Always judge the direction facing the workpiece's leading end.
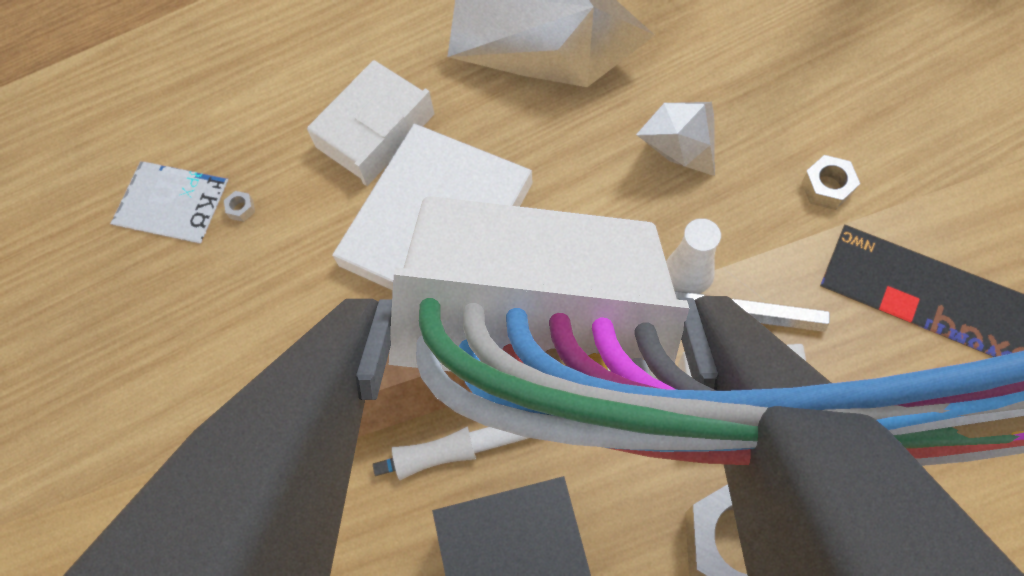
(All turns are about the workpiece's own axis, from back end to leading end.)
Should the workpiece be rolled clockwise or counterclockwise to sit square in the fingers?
Clockwise
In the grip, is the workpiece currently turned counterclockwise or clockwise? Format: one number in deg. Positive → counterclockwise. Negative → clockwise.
+8
